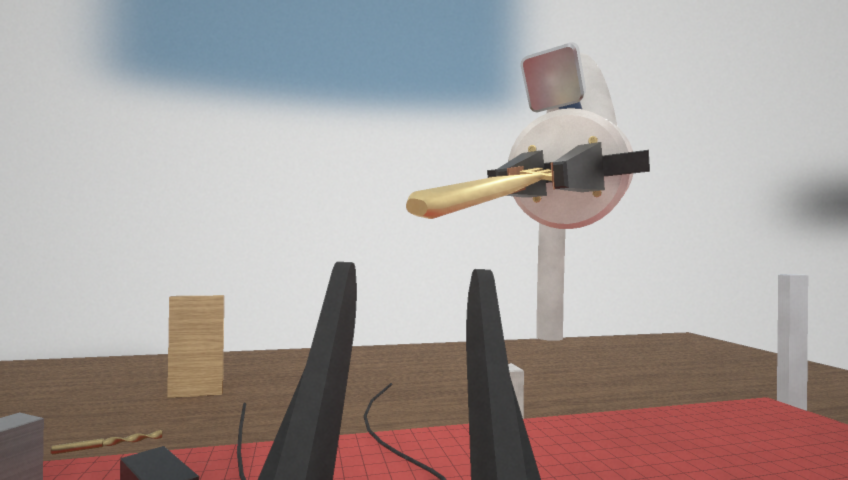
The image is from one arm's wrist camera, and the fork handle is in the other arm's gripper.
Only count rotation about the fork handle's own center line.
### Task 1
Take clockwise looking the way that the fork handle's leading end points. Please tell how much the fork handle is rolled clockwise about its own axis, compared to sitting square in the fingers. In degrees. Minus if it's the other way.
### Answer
-16
